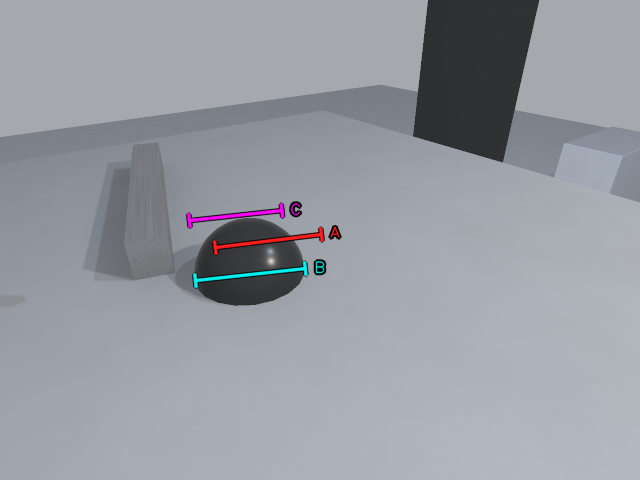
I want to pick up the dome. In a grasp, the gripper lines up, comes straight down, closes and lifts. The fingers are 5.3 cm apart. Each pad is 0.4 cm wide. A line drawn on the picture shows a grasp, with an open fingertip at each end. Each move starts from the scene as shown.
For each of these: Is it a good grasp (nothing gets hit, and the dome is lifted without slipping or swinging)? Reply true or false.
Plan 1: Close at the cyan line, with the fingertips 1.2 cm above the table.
false
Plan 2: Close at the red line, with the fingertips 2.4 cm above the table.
false
